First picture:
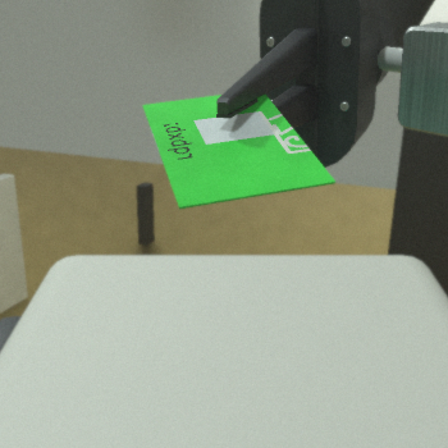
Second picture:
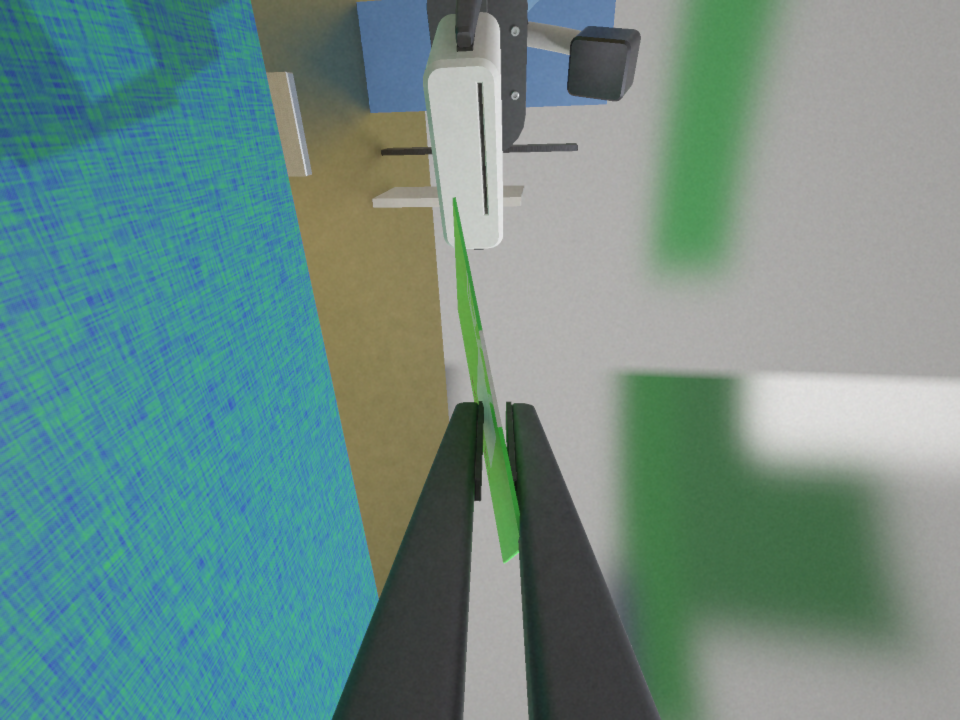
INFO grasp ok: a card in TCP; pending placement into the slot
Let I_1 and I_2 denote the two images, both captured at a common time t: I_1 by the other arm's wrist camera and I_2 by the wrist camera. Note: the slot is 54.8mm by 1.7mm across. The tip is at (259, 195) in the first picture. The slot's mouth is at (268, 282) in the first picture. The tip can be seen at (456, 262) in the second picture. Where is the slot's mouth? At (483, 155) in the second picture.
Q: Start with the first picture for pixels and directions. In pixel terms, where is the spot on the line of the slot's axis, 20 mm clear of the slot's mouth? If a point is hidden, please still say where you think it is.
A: (263, 243)
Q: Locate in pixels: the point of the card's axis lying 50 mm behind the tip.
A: (222, 131)
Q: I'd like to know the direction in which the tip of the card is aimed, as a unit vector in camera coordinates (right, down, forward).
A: [0.25, 0.58, -0.77]
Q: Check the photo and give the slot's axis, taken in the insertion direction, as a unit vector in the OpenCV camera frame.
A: [0.00, 0.44, -0.90]
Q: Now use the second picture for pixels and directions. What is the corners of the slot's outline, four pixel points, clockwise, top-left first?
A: (477, 85), (481, 84), (487, 213), (484, 213)
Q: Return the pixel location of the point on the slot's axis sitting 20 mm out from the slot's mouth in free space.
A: (481, 180)
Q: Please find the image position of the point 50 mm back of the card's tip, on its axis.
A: (484, 412)
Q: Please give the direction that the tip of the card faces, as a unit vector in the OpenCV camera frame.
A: [-0.17, -0.88, 0.44]
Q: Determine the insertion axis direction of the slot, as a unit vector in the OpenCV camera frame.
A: [0.03, -0.76, 0.65]
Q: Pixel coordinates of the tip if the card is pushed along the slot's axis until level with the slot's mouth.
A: (467, 153)
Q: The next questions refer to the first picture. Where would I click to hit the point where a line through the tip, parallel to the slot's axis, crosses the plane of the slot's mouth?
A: (274, 308)
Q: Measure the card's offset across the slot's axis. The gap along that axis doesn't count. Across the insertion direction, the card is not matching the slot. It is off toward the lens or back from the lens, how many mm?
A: Back from the lens, 6.6 mm.
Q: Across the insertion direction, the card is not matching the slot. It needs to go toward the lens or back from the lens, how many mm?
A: Toward the lens, 6.6 mm.
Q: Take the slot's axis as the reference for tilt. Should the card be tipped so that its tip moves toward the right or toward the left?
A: Its tip should move toward the left.
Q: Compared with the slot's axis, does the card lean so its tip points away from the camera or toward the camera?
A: Away
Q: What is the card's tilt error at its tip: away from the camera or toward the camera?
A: The tip is off by 13° away from the camera.
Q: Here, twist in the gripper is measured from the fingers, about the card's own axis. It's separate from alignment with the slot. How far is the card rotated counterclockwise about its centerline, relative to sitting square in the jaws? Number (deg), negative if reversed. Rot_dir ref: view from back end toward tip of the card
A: -1
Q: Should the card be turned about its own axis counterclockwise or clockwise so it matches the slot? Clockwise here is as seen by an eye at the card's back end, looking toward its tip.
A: Counterclockwise
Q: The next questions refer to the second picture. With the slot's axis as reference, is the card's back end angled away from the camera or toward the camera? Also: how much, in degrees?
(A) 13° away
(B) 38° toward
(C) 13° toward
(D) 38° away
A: A
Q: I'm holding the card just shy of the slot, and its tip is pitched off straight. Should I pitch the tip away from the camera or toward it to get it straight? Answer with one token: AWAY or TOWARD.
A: AWAY
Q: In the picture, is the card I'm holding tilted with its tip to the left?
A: Yes
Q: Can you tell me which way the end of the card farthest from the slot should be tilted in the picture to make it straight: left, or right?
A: Left
